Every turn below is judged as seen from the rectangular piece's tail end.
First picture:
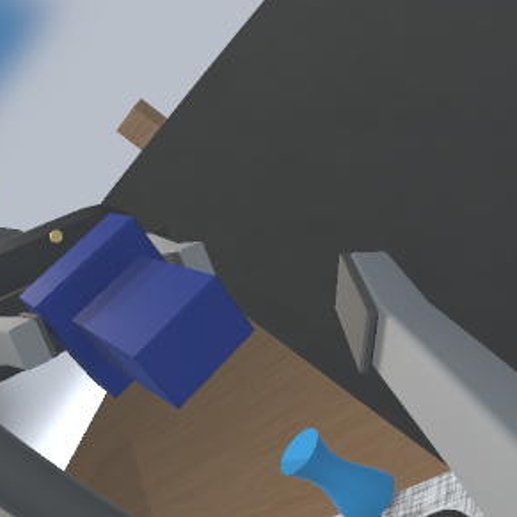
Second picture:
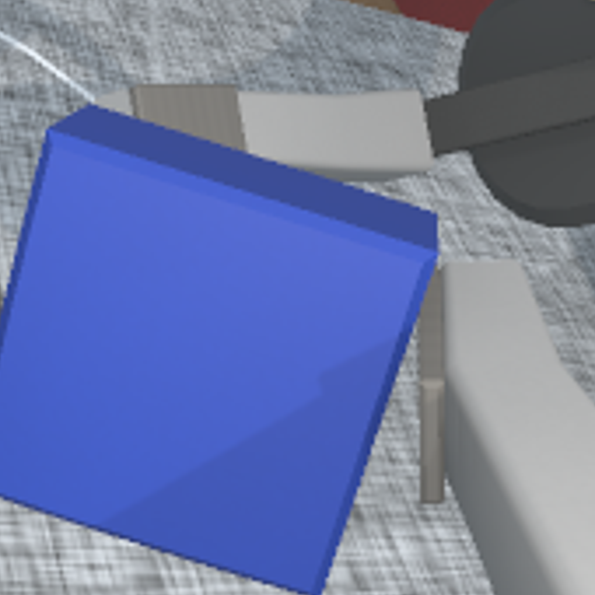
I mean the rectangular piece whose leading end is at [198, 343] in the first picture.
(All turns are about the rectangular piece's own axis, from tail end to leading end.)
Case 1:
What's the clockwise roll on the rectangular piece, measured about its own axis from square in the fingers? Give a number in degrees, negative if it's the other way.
19.0
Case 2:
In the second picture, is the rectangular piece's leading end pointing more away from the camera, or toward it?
away
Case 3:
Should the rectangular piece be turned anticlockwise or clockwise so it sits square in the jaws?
anticlockwise
